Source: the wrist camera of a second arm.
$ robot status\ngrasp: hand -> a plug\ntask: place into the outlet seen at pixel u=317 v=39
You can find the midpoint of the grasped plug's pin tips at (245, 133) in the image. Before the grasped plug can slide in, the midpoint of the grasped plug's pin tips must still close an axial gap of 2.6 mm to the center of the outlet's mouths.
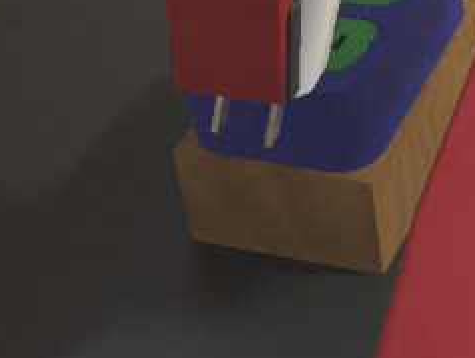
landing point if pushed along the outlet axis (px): (247, 142)
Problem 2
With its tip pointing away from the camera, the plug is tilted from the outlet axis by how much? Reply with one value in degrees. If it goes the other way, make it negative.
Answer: -2
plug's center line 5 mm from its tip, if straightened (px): (240, 117)
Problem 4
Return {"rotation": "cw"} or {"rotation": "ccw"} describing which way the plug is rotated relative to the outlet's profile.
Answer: {"rotation": "ccw"}
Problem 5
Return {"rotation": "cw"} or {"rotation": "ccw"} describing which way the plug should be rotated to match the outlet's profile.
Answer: {"rotation": "cw"}
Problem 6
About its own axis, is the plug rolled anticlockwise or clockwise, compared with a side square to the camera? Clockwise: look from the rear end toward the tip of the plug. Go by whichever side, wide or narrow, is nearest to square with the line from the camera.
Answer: clockwise
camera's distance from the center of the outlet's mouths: 28.9 cm
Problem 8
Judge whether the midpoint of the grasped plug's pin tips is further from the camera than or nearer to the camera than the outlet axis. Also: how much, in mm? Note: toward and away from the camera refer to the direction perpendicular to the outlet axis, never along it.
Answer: nearer, 35 mm
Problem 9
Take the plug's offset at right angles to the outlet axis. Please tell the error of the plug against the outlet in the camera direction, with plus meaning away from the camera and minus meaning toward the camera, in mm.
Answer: -35 mm
